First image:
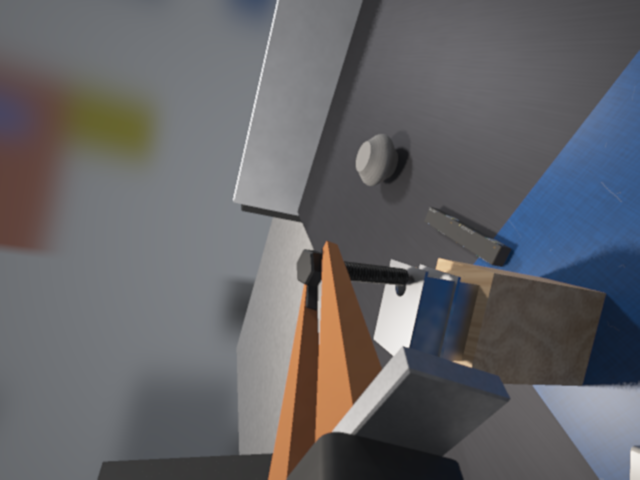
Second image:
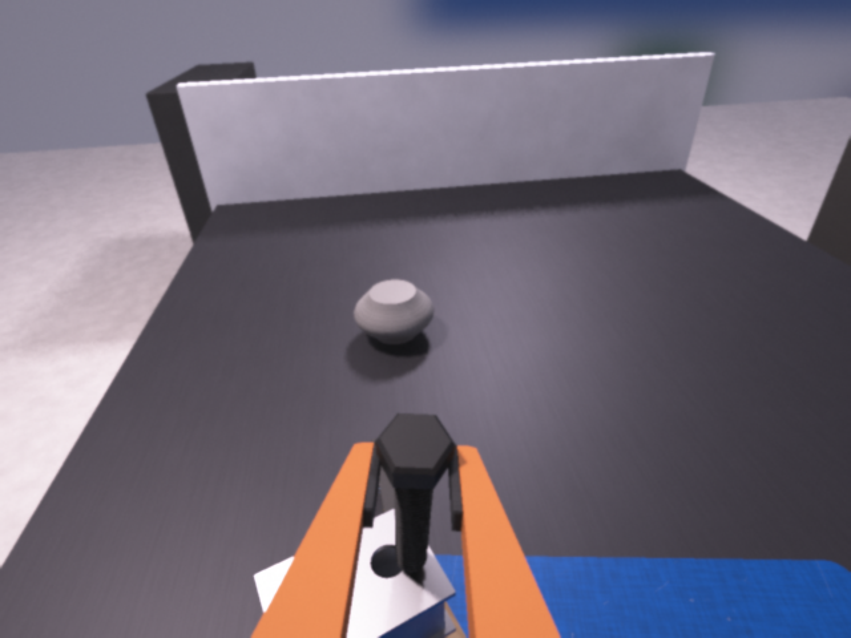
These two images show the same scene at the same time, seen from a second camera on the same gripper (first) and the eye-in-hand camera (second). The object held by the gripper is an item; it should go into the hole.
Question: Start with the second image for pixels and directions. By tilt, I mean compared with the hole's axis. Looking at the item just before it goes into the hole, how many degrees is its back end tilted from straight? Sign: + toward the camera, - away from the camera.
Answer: +10°
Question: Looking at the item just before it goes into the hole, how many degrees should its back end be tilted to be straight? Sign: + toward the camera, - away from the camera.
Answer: -10°
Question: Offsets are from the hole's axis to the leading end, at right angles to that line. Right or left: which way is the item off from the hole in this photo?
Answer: It's off to the right.
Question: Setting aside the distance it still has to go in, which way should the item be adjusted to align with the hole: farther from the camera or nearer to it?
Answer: Farther
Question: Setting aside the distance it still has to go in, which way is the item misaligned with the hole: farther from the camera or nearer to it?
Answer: Nearer
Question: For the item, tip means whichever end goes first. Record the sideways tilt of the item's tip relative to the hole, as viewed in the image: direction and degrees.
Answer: Left, 3°
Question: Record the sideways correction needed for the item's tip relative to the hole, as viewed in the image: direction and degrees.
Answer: Right, 3°
